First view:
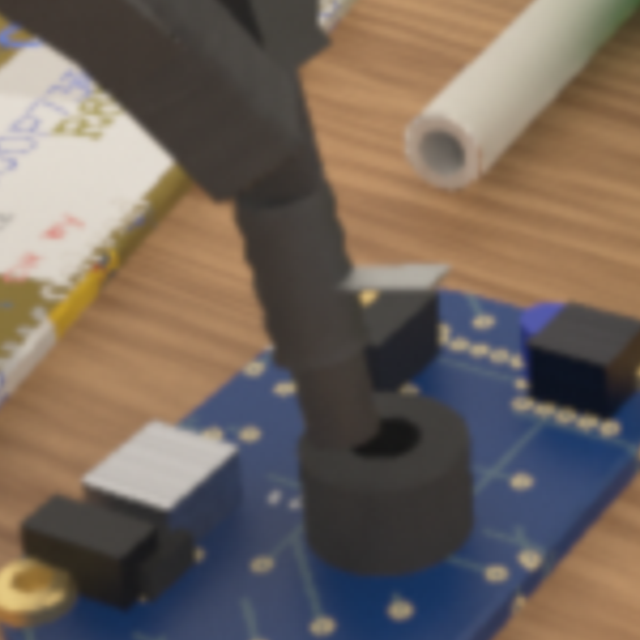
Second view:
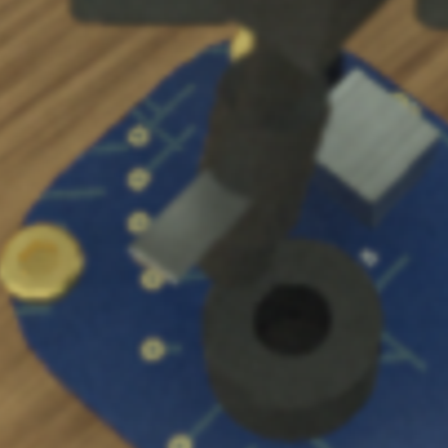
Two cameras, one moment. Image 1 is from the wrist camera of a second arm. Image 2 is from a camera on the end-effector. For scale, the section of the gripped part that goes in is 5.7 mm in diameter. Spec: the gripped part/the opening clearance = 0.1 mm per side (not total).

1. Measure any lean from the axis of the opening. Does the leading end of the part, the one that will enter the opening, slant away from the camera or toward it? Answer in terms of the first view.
toward
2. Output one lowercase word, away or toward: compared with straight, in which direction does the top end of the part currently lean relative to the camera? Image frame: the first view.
away
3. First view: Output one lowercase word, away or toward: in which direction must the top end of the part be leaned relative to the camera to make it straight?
toward
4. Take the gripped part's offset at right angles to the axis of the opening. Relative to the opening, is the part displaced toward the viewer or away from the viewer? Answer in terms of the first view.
Toward the viewer
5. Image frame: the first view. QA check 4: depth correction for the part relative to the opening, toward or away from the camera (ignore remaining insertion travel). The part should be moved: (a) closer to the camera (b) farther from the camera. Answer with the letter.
b
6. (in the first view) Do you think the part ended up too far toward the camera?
Yes
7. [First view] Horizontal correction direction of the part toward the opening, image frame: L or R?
R
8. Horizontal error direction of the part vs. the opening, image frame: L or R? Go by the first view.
L
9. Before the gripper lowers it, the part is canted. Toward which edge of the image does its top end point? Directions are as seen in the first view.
Left
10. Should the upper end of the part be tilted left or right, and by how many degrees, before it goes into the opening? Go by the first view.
Right, 10 degrees
